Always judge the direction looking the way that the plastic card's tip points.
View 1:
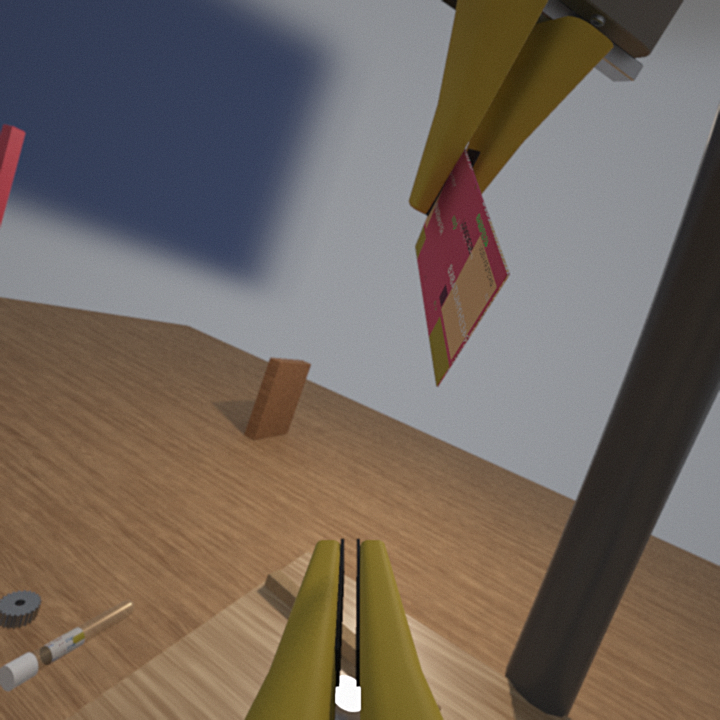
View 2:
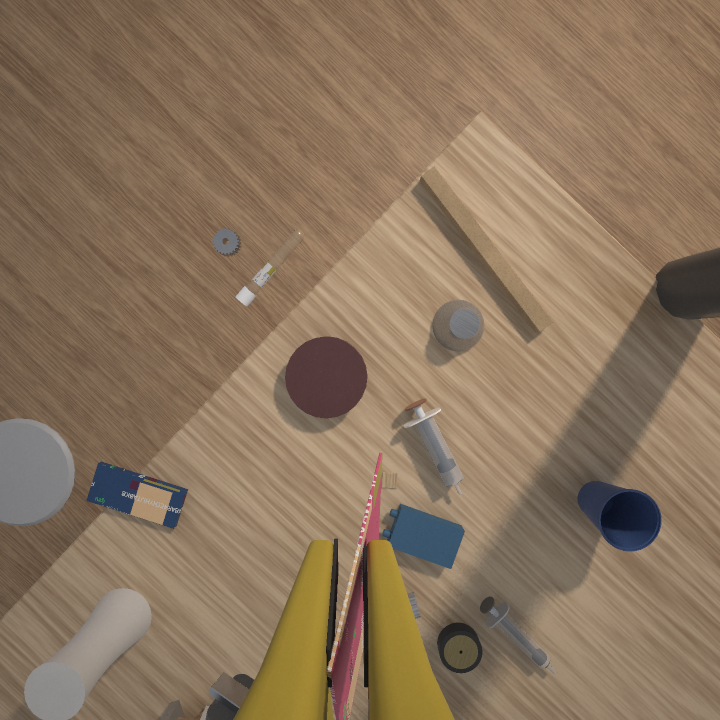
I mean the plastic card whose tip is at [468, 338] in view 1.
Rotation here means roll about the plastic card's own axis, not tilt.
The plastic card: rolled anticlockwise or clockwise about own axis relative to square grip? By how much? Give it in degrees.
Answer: clockwise, 13°
